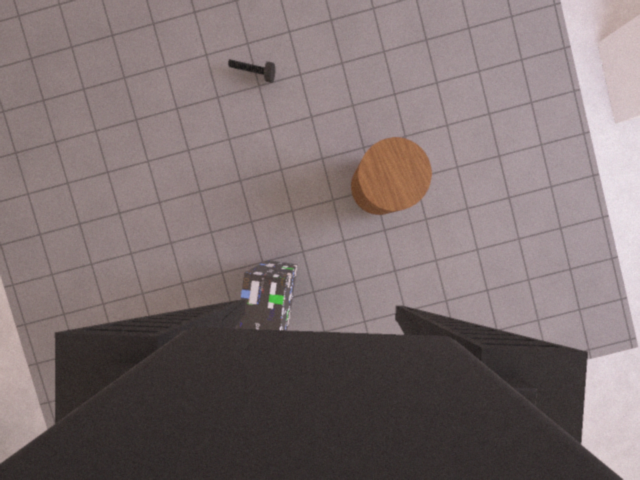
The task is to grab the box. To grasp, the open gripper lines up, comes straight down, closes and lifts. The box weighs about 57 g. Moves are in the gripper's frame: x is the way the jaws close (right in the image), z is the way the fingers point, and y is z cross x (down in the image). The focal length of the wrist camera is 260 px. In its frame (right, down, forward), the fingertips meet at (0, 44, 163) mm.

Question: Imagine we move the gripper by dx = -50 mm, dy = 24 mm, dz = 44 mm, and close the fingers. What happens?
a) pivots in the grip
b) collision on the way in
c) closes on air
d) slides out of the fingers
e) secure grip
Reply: c

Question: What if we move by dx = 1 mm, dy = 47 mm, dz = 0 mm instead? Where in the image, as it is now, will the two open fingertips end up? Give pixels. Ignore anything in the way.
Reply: (244, 381) and (392, 386)

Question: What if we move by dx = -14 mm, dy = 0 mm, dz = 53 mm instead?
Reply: (246, 288) and (360, 291)

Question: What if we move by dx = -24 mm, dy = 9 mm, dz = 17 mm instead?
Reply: (217, 311) and (353, 316)

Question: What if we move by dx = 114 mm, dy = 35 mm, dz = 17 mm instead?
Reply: (414, 355) and (551, 360)
